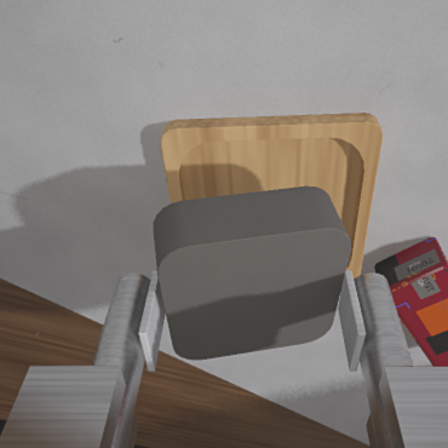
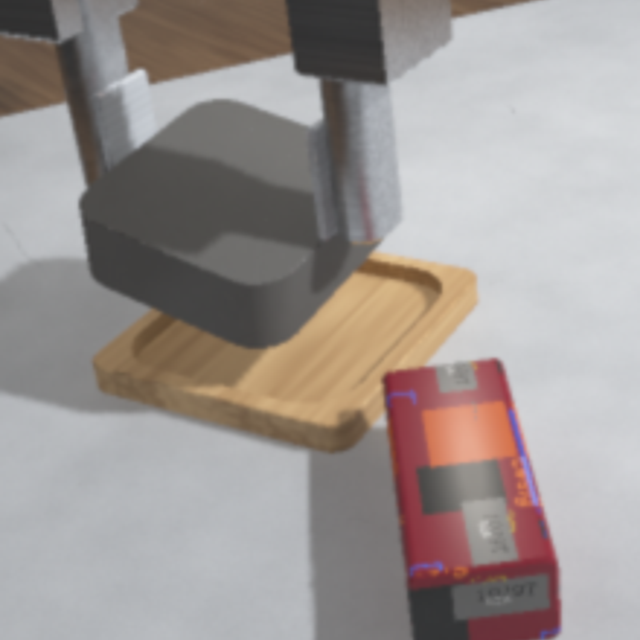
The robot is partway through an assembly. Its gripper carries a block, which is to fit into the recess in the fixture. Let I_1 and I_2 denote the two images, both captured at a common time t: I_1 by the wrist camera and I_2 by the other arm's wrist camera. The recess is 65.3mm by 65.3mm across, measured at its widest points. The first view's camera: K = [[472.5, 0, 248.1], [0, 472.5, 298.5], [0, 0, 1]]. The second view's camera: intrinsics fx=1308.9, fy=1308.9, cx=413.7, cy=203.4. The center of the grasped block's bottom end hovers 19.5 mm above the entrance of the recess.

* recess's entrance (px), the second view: [290, 315]
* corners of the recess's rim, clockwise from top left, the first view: [173, 142], [369, 136], [348, 282], [196, 286]
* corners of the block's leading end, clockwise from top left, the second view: [71, 273], [215, 151], [400, 222], [271, 362]

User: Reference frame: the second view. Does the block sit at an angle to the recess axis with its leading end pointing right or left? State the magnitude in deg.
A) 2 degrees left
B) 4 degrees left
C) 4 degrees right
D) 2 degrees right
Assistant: B

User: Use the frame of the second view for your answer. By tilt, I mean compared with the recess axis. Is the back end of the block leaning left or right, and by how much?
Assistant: Right, 4°
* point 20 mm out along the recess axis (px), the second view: [280, 246]
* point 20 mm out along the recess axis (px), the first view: [273, 253]

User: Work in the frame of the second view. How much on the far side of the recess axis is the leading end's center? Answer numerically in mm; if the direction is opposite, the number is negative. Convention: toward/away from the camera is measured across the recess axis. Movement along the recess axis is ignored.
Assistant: 4.2

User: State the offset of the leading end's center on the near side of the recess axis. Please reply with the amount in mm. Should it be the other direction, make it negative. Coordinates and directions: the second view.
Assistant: -4.2
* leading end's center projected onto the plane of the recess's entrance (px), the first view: [245, 227]
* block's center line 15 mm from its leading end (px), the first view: [252, 291]
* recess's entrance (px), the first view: [271, 221]

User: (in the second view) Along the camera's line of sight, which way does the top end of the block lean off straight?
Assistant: Toward the camera

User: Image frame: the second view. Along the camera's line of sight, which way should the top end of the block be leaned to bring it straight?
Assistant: Away from the camera
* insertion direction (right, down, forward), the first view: [0.01, -0.69, 0.72]
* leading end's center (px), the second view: [240, 247]
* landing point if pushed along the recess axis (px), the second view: [251, 313]

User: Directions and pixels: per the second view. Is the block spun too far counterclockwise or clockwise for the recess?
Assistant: Clockwise

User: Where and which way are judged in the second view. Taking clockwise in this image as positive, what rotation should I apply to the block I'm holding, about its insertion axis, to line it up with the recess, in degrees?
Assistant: -2°
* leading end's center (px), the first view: [244, 259]
